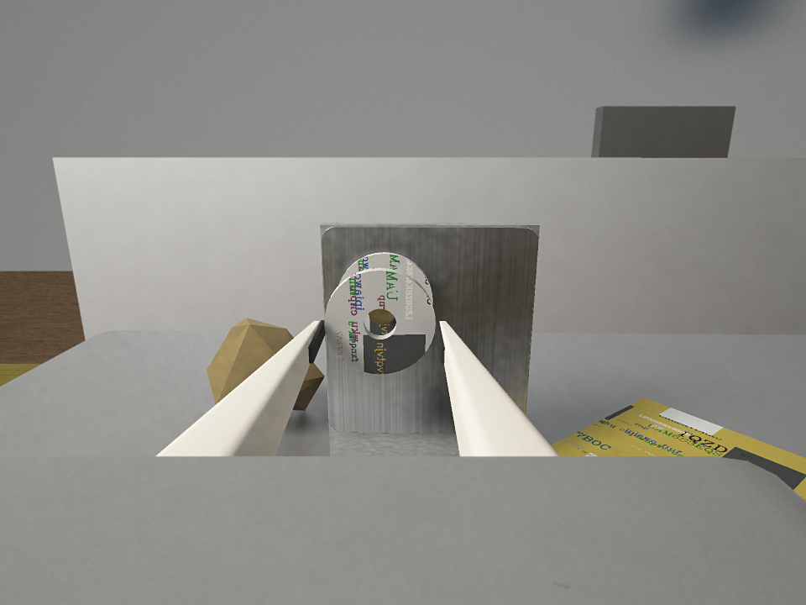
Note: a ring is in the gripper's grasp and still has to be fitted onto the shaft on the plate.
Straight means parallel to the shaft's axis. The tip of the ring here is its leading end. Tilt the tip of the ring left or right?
Right
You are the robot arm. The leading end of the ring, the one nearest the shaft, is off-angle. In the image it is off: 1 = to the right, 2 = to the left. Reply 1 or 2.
2
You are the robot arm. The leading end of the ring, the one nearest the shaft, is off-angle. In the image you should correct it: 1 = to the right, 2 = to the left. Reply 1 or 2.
1
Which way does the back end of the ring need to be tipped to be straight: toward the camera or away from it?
The back end needs to be tipped toward the camera.
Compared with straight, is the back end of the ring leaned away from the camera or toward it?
Away from the camera
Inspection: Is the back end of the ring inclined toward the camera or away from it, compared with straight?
The back end is inclined 3° away from the camera.
